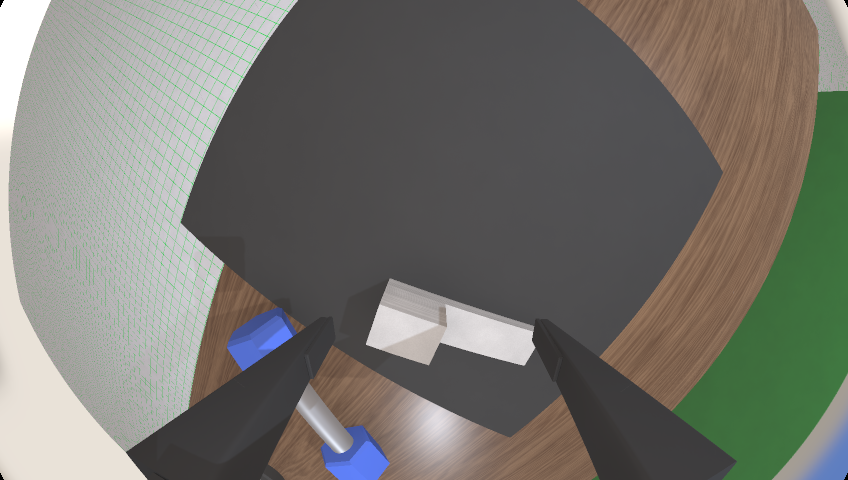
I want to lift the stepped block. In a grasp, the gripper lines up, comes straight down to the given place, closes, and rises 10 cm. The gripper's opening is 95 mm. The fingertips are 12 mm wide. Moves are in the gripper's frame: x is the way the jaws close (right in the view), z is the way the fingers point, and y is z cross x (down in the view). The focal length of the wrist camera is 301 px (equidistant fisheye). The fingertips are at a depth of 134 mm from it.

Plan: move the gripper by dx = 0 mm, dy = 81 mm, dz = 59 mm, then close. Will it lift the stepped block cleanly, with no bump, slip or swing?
No

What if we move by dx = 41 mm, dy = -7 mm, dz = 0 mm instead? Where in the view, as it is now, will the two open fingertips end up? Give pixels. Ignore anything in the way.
(420, 317) and (608, 310)

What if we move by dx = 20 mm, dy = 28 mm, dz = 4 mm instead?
(380, 372) and (557, 367)

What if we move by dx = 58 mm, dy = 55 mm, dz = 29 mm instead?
(450, 381) and (587, 370)

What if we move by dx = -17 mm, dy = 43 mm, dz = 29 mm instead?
(331, 359) and (482, 364)

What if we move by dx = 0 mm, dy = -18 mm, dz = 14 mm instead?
(339, 282) and (530, 283)

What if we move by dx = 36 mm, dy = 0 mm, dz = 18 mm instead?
(411, 313) and (583, 309)

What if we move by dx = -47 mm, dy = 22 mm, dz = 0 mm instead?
(262, 353) and (434, 368)

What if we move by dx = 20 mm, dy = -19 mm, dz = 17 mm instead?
(379, 279) and (564, 279)
